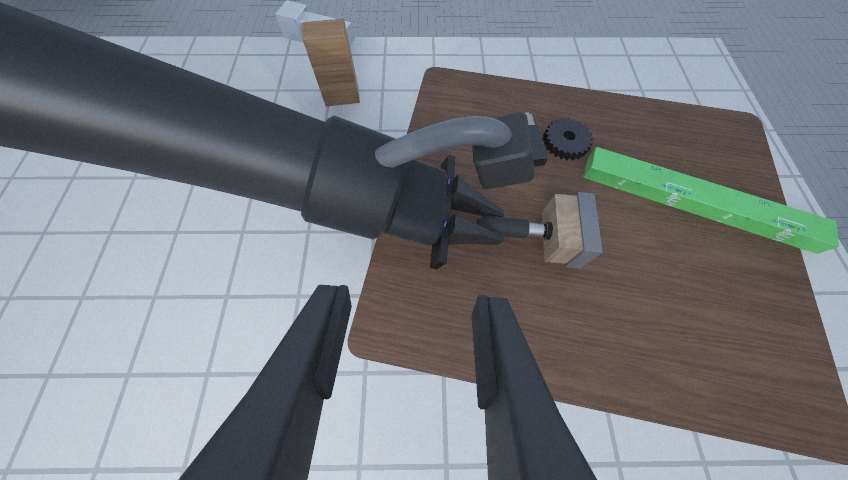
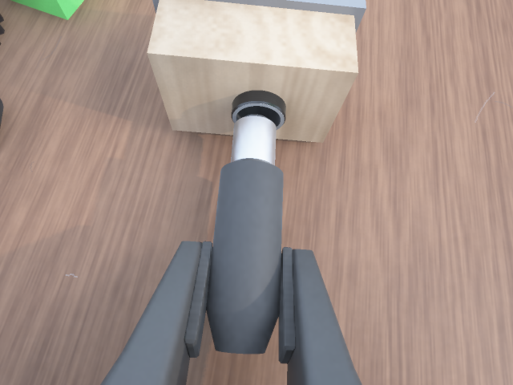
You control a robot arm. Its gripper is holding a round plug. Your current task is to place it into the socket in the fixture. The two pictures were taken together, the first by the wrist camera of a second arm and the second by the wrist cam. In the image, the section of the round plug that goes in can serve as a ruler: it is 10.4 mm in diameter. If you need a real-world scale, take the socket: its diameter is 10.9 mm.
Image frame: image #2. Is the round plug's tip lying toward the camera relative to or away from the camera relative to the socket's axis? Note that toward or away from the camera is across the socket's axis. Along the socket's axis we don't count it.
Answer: away
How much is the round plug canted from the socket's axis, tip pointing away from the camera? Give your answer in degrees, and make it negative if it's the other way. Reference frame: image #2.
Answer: 0
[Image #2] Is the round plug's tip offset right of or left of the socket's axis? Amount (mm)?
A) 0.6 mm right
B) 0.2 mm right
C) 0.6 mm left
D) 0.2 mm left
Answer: C
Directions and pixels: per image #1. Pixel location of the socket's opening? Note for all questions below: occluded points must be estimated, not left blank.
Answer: [544, 230]
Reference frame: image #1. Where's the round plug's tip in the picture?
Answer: [544, 230]
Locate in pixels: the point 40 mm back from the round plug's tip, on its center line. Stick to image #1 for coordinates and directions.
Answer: [491, 225]
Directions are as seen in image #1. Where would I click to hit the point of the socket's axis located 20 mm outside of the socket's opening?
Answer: [518, 228]
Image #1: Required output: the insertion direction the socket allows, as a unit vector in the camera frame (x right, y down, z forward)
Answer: [1.00, 0.09, -0.03]
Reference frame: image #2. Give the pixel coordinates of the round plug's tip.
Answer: [255, 122]
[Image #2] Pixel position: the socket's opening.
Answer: [258, 119]
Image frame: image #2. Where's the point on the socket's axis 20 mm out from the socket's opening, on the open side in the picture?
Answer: [253, 196]
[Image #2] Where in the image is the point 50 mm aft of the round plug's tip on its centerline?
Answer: [240, 346]
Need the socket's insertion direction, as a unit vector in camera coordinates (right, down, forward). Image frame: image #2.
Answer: [0.05, -0.93, 0.36]
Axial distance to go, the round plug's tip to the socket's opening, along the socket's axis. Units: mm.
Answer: 0.1 mm
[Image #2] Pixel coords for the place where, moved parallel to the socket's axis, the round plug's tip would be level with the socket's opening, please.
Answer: [255, 122]
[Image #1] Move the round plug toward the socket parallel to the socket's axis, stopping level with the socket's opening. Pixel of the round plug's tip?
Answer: [544, 230]
